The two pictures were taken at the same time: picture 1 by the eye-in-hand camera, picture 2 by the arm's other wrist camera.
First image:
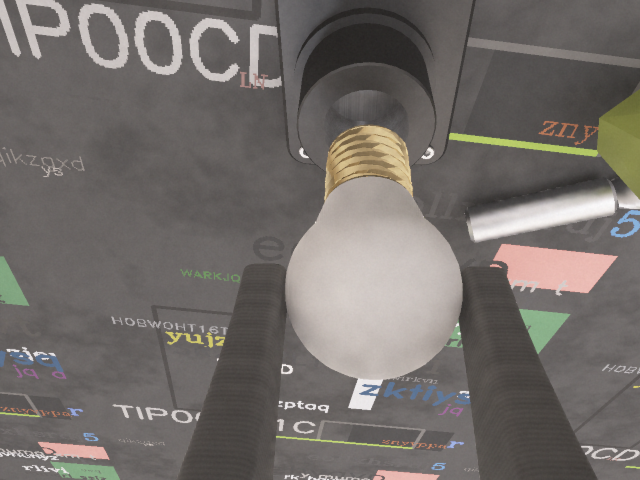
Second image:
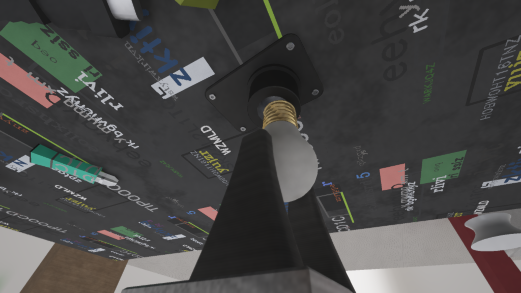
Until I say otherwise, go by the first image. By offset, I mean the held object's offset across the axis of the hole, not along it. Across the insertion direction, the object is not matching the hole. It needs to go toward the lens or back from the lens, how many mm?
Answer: Toward the lens, 3.6 mm.
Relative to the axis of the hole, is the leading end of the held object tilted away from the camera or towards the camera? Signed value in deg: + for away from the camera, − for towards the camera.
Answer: 0
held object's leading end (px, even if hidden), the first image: [366, 156]
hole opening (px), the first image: [365, 129]
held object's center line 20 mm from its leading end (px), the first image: [369, 223]
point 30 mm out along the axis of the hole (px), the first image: [369, 230]
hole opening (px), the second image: [273, 110]
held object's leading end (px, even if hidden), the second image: [279, 112]
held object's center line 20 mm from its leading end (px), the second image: [280, 139]
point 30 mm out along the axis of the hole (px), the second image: [274, 151]
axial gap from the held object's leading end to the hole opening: 4.8 mm
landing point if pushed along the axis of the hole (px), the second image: [279, 107]
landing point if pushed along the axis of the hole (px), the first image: [366, 143]
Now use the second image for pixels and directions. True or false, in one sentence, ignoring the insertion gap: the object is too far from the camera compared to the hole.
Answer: False, it is not too far from the camera.
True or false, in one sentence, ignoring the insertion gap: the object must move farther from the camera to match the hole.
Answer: True, it must move farther from the camera.
